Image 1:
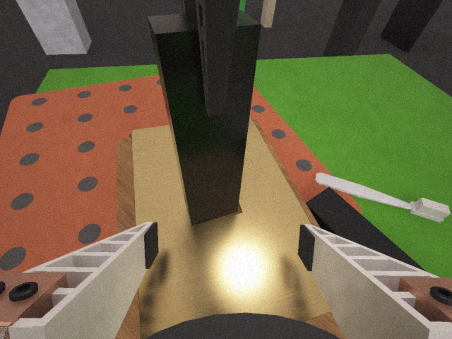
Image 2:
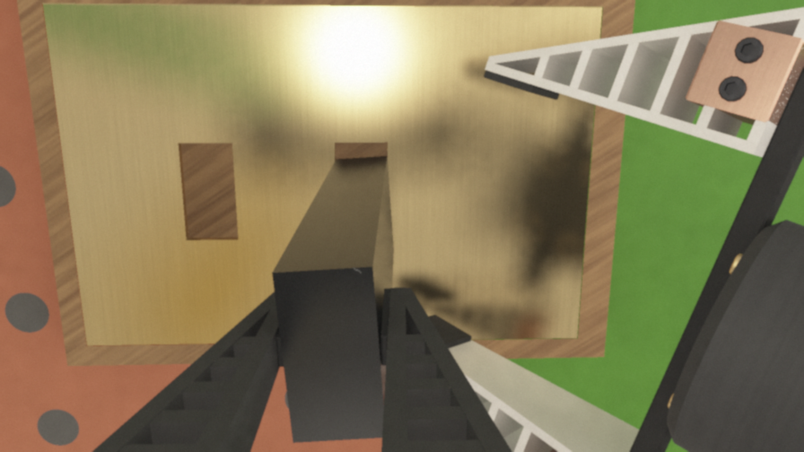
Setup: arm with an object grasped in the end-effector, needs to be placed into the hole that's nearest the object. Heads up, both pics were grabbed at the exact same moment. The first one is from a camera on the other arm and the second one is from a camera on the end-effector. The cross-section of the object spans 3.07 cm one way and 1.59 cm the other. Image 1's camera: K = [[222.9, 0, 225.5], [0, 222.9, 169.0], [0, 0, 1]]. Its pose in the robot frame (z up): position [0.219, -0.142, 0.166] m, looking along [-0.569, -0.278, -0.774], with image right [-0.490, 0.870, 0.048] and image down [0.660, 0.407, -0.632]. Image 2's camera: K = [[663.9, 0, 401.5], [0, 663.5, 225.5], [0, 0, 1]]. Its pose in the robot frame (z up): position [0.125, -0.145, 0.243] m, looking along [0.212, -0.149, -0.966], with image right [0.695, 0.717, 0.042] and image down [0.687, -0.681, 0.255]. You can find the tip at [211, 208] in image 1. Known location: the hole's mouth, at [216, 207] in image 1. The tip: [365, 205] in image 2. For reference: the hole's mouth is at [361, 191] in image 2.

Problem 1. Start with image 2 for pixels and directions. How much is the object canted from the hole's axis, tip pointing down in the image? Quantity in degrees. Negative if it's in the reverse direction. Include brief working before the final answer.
Tip at [365, 205]
50 mm back along its center line: [354, 253]
If it were straight, that would be at [363, 250]
The difference has a component of 2.1 px down in the image
At about 3.89 px/mm, that's 2.1 / 3.89 = 0.5 mm
Its tail end leans asin(0.5 / 50) = 1° that way, so its tip points up in the image
=> -1
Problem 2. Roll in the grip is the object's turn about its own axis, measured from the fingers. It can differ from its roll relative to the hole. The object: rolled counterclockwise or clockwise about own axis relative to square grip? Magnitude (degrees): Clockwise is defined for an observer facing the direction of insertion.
counterclockwise, 3 degrees
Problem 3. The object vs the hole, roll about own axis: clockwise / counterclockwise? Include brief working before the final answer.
Across its tip, its midline runs from [340, 206] to [390, 203]
Matched to the hole, that would run from [340, 205] to [390, 205]
So it's rolled about 4° counterclockwise
=> counterclockwise
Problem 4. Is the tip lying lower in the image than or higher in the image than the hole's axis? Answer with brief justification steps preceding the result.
Tip at [365, 205], hole at [361, 191]
Gap along the axis ≈ 2.4 mm
Pushed straight in, it lands at [365, 203]
Its miss has a component of 12.1 px down in the image
Scale that way ≈ 3.04 px/mm
Offset = 12.1 / 3.04 = 4.0 mm
=> lower
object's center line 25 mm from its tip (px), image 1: [210, 185]
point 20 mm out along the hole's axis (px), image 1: [217, 190]
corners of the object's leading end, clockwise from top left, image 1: [185, 205], [229, 192], [237, 211], [191, 226]
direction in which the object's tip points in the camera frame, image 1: [-0.03, 0.66, 0.75]
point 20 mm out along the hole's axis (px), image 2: [360, 205]
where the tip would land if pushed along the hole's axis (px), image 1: [211, 210]
